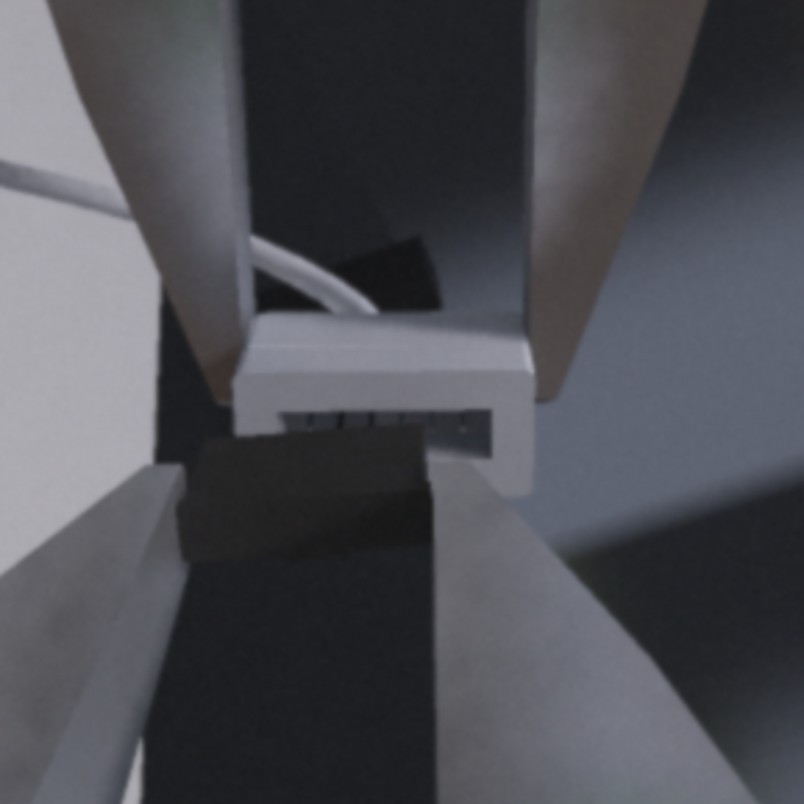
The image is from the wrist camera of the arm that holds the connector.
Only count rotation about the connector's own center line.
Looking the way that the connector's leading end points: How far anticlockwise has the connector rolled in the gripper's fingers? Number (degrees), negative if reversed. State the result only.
4
